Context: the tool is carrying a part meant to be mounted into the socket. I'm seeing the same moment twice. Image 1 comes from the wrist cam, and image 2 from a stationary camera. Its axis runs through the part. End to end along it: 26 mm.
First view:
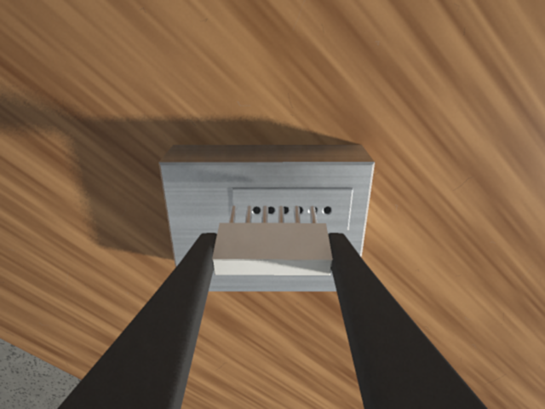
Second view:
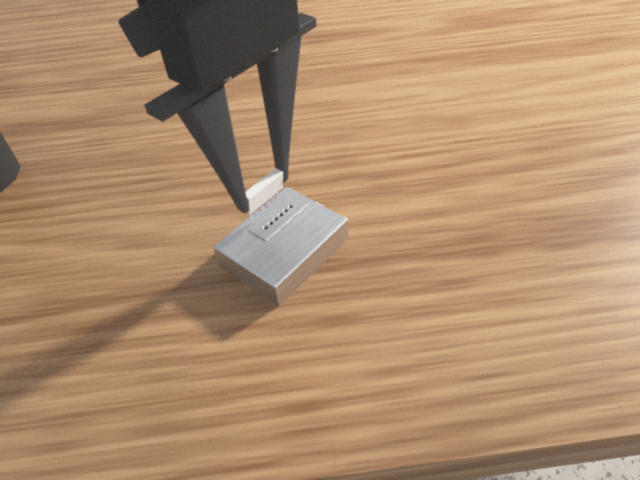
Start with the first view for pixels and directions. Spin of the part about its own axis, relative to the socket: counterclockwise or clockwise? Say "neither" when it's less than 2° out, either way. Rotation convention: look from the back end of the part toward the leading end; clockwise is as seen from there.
neither

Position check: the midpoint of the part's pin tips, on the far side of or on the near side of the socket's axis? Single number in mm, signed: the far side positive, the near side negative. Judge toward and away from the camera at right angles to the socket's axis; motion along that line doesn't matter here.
-6.4

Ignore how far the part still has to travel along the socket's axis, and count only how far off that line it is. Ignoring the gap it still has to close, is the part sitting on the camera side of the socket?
Yes

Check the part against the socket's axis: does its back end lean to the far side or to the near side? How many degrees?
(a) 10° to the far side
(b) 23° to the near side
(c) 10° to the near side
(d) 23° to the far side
a

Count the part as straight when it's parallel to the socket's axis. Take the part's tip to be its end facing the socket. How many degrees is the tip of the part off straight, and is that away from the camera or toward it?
10°, toward the camera

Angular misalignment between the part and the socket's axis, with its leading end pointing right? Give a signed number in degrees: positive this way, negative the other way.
1

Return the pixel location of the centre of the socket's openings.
x=291, y=210

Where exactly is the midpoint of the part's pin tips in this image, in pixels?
x=273, y=208

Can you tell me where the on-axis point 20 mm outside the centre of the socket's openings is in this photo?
x=295, y=241

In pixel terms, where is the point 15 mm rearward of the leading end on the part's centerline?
x=272, y=239

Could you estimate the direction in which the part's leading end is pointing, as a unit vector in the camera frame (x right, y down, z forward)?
[0.01, -0.60, 0.80]

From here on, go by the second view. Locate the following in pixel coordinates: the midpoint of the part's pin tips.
x=263, y=208

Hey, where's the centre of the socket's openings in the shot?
x=278, y=216

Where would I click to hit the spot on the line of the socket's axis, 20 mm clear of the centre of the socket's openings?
x=275, y=195

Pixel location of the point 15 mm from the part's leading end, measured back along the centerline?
x=263, y=194

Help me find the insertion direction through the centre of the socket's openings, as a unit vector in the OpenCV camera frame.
[0.06, 0.67, 0.74]

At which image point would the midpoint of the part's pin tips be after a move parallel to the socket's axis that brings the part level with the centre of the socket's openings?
x=265, y=218

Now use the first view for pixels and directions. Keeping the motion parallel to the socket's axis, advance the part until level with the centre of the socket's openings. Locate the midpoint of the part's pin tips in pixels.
x=272, y=195
